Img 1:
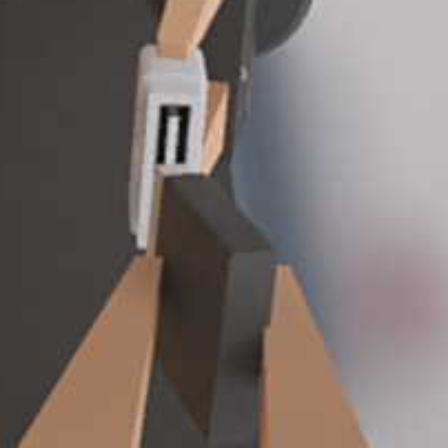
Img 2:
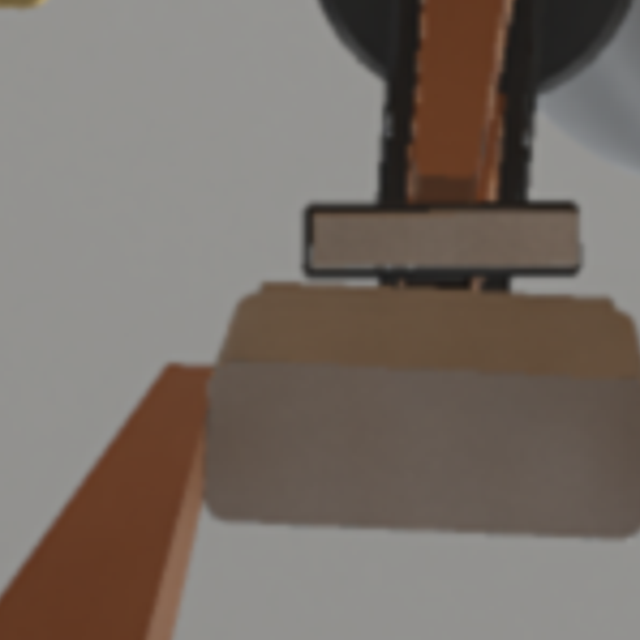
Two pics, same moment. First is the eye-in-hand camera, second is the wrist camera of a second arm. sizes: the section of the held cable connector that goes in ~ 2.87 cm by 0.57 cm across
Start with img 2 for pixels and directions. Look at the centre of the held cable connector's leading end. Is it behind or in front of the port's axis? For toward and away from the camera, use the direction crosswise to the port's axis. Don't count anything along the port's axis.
in front

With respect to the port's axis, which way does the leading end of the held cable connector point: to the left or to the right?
right

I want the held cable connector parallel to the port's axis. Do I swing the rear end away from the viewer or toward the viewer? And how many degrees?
toward, 18°

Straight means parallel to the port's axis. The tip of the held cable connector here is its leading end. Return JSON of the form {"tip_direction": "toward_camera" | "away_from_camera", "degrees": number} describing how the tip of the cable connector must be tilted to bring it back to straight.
{"tip_direction": "away_from_camera", "degrees": 18}

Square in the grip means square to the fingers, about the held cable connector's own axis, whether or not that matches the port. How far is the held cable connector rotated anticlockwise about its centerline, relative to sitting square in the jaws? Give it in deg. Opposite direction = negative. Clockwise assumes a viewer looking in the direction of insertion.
-3

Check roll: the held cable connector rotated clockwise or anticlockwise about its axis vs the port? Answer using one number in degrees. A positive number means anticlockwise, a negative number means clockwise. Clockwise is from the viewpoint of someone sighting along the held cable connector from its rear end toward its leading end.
-3

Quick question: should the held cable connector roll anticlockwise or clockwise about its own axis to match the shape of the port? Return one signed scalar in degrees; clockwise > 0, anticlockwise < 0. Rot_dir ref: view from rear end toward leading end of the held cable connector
-3
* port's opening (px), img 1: (169, 172)
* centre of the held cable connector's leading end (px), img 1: (161, 241)
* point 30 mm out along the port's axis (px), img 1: (176, 252)
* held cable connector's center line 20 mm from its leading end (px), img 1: (204, 297)
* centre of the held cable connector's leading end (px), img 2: (447, 239)
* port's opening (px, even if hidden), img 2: (434, 344)
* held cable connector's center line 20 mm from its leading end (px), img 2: (434, 241)
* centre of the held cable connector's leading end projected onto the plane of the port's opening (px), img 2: (443, 321)
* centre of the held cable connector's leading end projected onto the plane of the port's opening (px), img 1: (157, 175)
